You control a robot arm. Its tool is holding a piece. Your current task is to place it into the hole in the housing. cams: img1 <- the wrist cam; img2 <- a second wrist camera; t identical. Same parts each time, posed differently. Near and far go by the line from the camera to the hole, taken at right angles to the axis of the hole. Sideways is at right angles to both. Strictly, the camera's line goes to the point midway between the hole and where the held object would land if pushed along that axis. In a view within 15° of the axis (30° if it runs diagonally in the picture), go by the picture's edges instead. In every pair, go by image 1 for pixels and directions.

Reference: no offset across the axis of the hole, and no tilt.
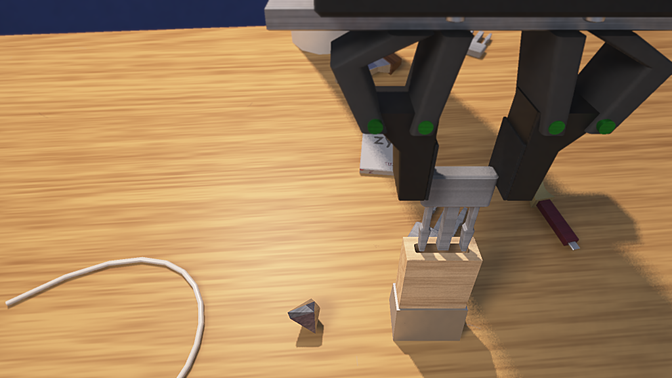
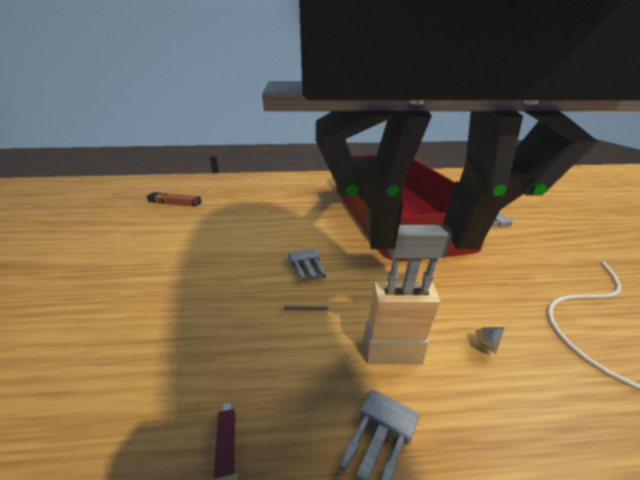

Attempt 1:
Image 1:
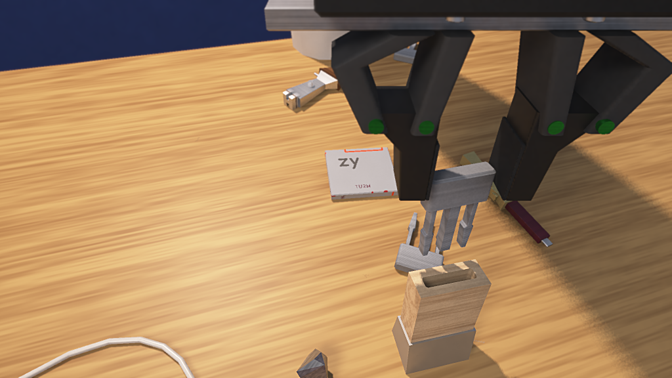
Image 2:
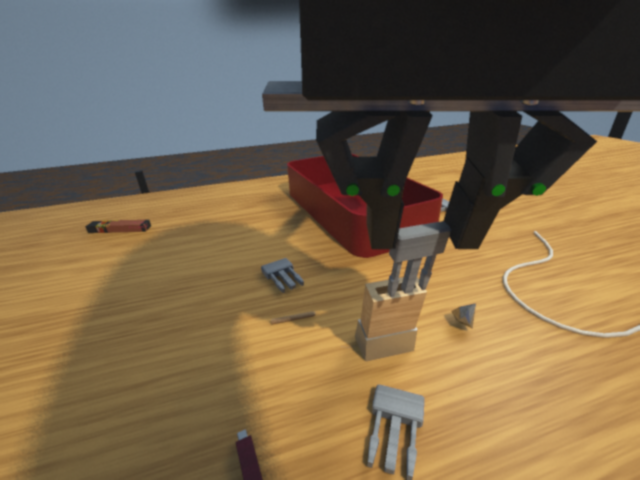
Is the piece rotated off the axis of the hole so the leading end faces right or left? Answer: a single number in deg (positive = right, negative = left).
0.2
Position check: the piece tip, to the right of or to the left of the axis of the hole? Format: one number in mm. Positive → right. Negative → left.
-6.2
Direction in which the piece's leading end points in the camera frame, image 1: [0.00, 0.78, 0.63]
